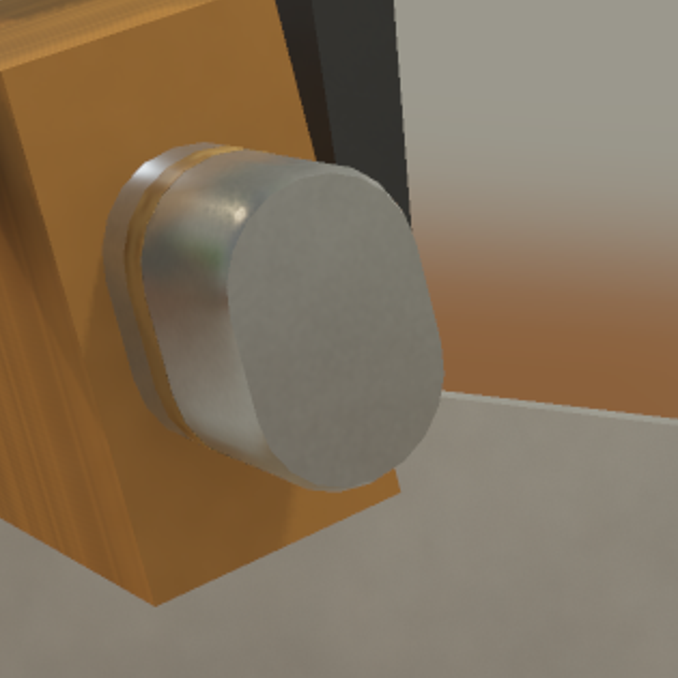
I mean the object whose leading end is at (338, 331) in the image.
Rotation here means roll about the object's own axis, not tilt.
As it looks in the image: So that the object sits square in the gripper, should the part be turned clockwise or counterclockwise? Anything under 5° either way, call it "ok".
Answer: clockwise
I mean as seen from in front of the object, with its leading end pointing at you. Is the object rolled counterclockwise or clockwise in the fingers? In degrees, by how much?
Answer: counterclockwise, 23°
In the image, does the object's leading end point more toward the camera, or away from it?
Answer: toward
